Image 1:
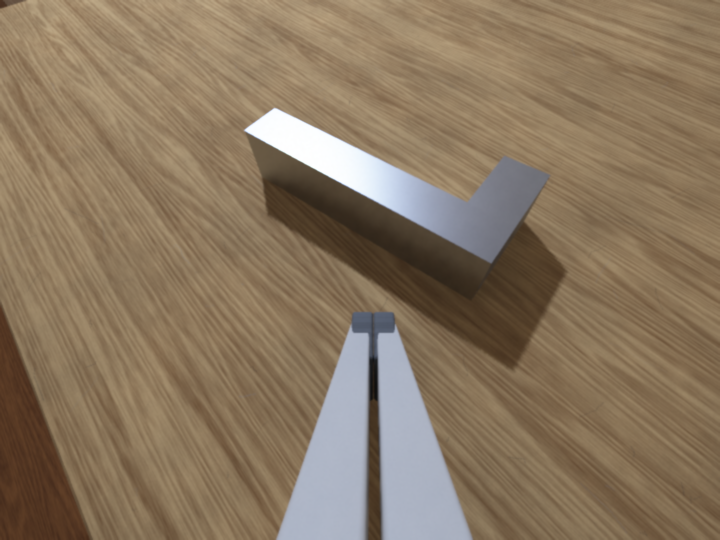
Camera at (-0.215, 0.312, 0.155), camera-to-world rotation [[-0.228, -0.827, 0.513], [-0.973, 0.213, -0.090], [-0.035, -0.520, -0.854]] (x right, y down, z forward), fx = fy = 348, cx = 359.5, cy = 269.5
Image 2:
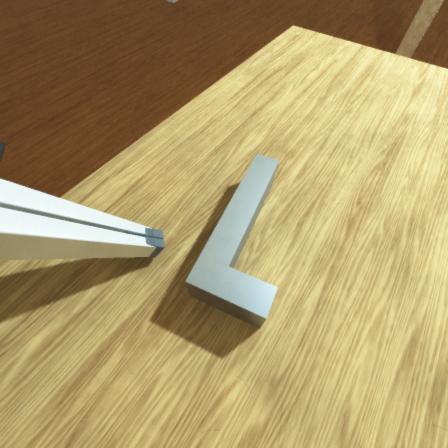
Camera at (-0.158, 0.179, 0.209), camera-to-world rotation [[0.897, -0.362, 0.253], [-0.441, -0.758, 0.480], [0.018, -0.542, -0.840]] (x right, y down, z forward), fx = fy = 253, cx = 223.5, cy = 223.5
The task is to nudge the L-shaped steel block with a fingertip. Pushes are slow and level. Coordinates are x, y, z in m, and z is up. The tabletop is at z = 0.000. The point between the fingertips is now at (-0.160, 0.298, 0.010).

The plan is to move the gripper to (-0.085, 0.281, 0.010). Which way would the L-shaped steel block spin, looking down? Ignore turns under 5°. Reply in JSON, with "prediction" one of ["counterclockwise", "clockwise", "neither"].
{"prediction": "clockwise"}

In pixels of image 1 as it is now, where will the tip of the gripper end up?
(369, 200)
